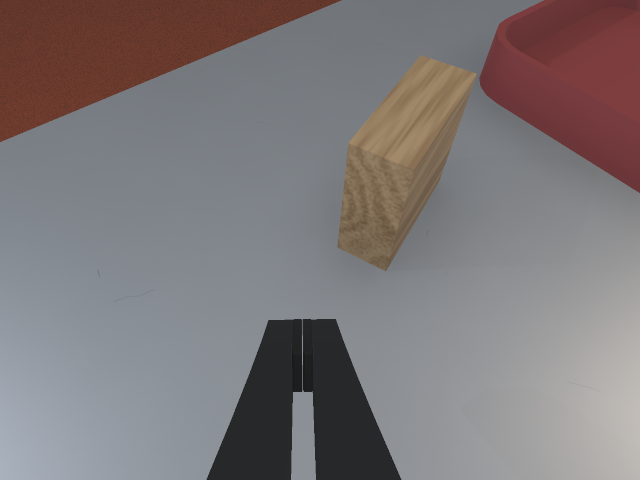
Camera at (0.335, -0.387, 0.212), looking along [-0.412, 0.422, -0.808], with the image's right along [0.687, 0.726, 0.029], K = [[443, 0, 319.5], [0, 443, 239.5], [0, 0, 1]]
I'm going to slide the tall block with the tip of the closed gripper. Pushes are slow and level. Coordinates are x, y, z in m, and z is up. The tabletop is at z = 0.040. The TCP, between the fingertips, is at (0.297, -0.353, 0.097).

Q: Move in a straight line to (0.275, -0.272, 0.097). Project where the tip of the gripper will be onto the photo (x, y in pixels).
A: (424, 158)

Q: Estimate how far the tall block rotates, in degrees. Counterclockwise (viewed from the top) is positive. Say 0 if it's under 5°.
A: 12

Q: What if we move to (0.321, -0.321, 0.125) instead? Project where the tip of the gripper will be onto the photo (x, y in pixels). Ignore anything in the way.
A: (475, 270)

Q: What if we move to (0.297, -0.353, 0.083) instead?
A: (302, 355)
